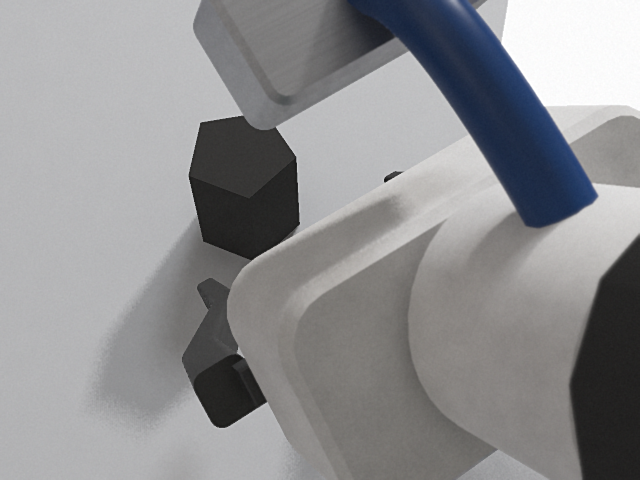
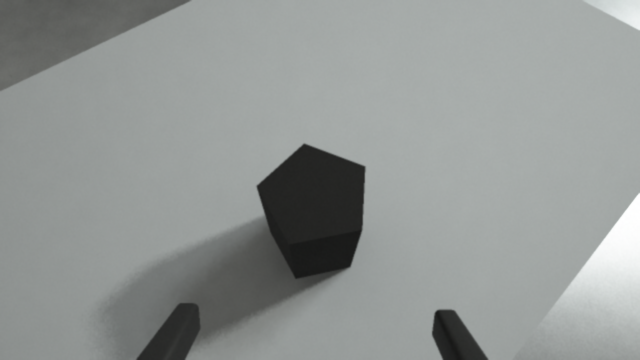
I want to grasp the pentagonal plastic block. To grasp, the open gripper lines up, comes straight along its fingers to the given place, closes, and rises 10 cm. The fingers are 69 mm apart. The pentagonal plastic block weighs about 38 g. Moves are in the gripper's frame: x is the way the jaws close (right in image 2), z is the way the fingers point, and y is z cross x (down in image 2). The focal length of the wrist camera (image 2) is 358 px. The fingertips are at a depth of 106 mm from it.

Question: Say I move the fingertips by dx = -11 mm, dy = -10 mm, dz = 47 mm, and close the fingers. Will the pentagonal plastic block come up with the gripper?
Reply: Yes.

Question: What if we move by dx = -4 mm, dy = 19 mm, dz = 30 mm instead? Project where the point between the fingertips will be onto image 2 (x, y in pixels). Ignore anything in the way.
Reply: (306, 311)

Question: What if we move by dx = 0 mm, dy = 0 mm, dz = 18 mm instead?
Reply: (317, 286)
